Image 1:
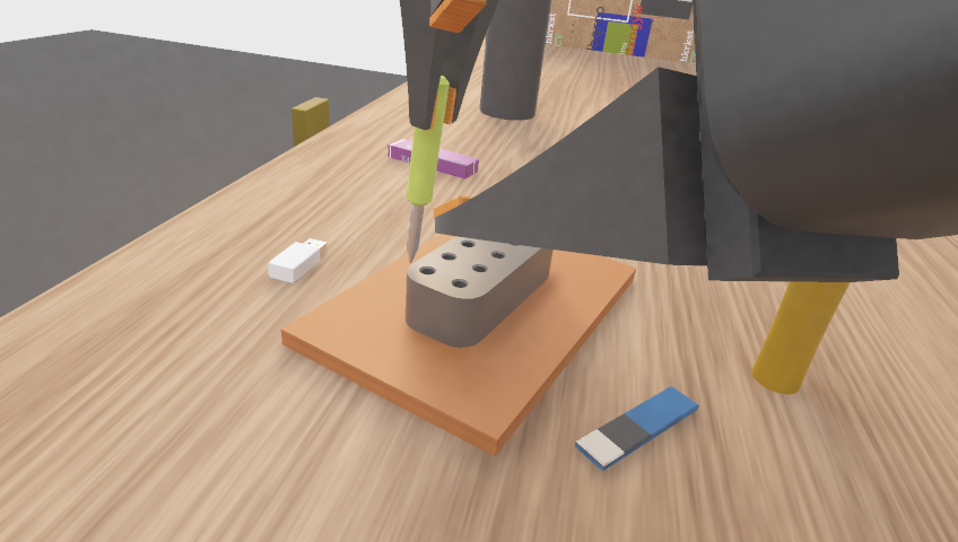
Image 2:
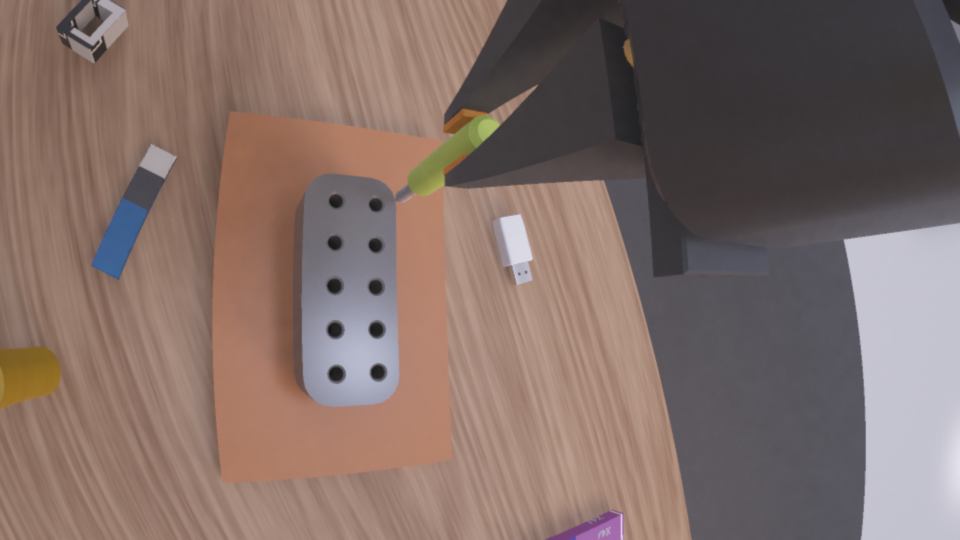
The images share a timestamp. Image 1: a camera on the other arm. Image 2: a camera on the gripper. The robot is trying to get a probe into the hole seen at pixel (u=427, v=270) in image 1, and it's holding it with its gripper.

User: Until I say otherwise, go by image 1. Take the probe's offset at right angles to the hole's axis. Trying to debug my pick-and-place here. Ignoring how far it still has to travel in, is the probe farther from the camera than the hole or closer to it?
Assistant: Farther
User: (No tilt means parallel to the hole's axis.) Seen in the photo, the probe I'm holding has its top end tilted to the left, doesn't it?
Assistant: No
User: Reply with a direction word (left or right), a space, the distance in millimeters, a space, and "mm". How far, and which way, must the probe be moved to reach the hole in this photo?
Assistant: right 9 mm
